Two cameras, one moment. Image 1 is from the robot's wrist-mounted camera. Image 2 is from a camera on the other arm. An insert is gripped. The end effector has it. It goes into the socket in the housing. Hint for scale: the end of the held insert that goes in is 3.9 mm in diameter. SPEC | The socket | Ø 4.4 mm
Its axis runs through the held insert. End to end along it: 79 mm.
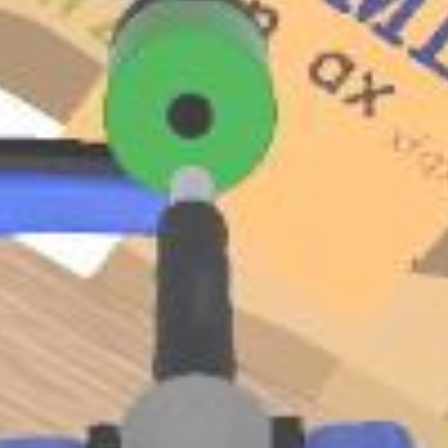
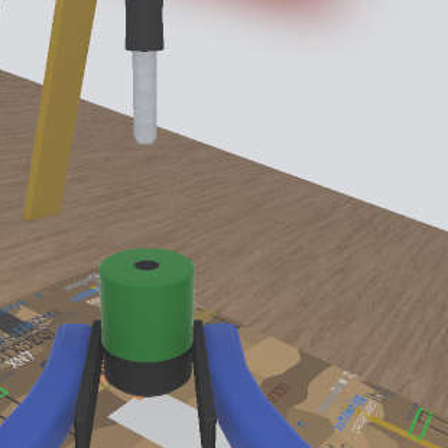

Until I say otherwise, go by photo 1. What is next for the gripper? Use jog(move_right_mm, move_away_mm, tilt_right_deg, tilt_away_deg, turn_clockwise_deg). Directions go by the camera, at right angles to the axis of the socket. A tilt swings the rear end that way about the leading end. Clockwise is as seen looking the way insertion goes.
jog(0.0, 0.0, 0, 0, 0)
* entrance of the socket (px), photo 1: (190,116)
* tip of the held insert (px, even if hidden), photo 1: (191,182)
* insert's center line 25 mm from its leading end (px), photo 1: (192,275)
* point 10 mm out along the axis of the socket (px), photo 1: (190,144)
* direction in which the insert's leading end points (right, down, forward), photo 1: [0.00, -0.43, 0.90]
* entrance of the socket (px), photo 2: (146,265)
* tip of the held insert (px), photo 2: (145,142)
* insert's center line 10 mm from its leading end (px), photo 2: (144,78)
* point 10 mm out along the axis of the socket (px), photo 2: (146,212)
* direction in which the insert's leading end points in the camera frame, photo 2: [0.00, 0.87, 0.49]
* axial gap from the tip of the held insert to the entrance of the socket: 22.1 mm
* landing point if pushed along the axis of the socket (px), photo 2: (146,265)
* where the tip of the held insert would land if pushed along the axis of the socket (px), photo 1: (190,116)
